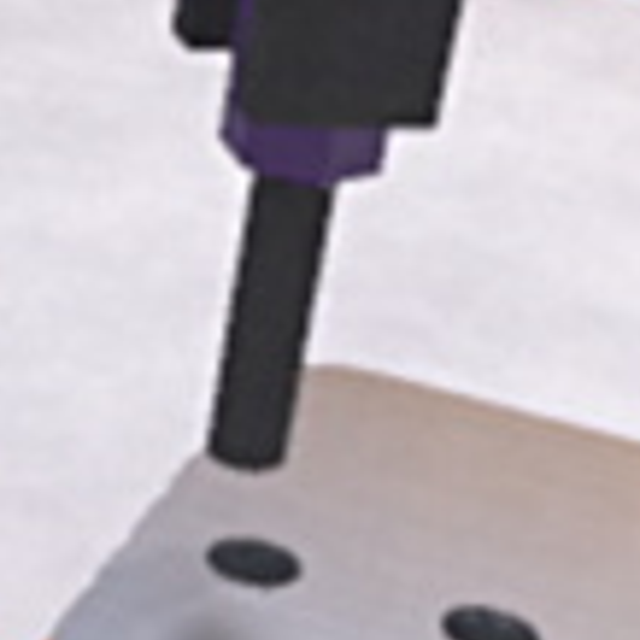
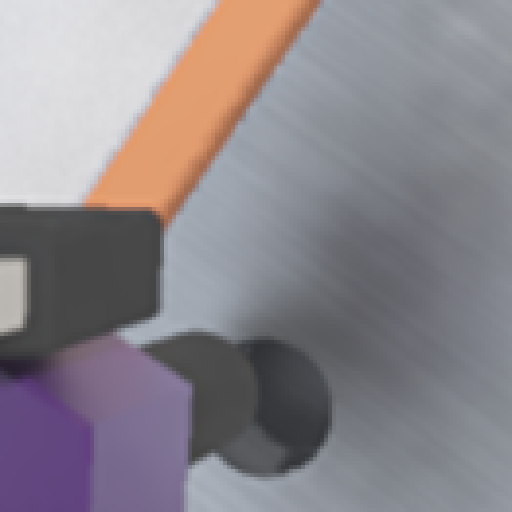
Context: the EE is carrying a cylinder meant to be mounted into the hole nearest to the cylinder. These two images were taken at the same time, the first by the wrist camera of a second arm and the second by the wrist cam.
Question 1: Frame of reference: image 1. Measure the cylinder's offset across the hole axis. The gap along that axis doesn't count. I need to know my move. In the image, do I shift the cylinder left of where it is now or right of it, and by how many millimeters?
Right of it, 3.5 mm
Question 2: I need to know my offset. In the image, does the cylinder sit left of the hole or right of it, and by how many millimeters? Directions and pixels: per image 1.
Left of it, 3.5 mm
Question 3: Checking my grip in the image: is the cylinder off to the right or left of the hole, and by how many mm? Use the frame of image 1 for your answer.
Left, 3.5 mm
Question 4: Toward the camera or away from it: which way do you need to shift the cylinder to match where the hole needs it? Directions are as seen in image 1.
Toward
